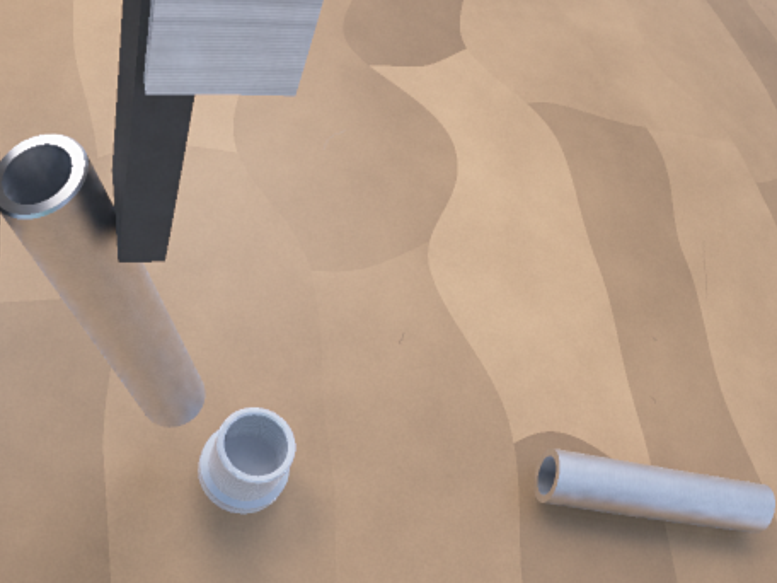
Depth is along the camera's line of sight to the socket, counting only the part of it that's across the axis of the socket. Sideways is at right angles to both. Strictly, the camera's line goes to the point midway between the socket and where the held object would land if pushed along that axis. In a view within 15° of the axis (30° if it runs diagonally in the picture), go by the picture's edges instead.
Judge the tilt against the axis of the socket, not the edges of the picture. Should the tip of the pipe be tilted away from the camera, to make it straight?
No

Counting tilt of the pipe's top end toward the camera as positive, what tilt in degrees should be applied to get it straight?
-8°

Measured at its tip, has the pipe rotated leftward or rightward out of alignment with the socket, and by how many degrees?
Rightward, 17°

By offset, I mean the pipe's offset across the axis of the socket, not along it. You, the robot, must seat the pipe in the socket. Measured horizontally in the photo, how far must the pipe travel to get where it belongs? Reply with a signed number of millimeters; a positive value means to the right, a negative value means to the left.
+22.6 mm

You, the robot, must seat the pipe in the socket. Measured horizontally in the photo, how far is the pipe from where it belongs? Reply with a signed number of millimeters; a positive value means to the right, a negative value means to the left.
-22.6 mm

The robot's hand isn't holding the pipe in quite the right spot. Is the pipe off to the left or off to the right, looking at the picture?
It's off to the left.
